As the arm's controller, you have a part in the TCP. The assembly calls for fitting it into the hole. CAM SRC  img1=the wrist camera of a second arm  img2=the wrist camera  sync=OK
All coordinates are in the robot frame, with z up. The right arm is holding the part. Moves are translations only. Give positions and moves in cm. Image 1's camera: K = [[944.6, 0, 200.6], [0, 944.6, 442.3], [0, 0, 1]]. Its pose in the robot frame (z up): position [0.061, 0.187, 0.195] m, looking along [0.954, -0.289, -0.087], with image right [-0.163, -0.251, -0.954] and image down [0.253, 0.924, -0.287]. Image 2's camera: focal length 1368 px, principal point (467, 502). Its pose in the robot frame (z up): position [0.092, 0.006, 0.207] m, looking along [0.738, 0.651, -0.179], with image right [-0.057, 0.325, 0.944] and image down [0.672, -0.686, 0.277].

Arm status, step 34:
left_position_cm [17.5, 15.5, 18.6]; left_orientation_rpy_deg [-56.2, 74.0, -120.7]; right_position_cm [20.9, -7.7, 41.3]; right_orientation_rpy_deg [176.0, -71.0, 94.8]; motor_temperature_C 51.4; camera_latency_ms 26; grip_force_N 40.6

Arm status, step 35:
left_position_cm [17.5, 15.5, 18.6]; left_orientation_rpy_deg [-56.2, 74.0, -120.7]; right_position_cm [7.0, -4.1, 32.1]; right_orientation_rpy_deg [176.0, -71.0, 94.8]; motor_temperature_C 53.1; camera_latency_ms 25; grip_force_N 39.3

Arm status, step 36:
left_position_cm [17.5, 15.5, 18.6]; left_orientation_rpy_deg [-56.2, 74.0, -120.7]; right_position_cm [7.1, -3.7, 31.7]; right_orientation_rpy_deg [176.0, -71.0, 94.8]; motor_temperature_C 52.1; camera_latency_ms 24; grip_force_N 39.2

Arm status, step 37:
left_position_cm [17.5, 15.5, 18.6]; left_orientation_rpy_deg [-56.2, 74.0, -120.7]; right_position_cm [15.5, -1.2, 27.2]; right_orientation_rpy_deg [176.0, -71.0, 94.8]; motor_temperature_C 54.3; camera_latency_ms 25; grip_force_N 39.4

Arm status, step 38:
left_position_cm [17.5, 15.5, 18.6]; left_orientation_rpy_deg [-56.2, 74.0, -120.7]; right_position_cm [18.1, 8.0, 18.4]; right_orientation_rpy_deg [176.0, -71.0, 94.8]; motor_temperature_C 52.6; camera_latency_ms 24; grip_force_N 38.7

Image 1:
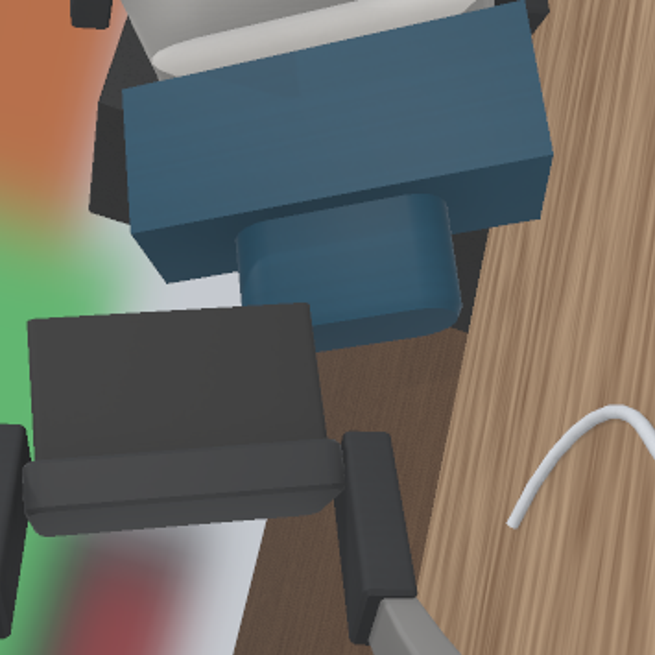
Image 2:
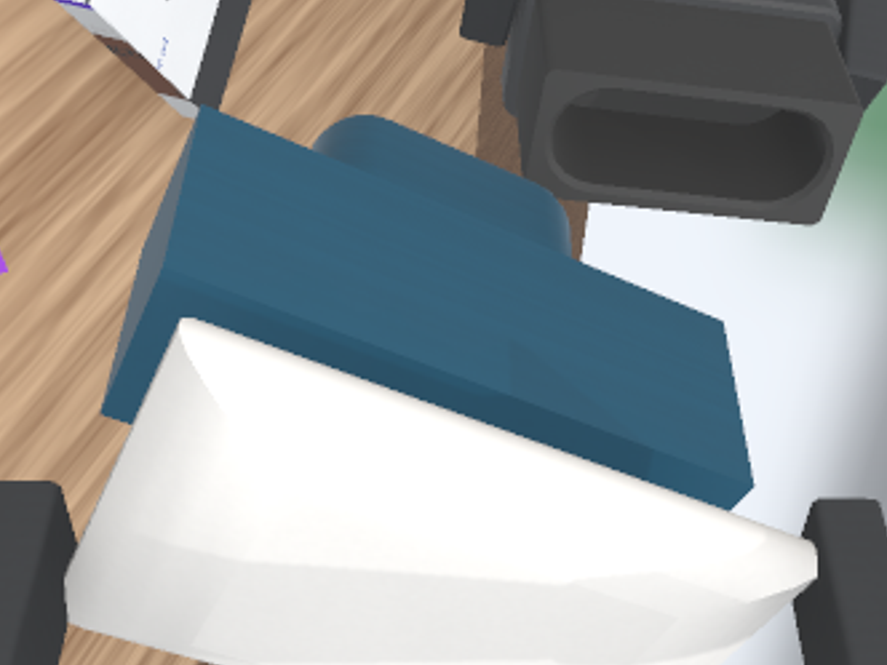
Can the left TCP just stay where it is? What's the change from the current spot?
[0.0, 0.0, 0.0]

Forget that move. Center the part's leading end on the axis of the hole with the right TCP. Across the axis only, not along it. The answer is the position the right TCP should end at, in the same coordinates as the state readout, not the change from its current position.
[17.6, 8.9, 21.0]
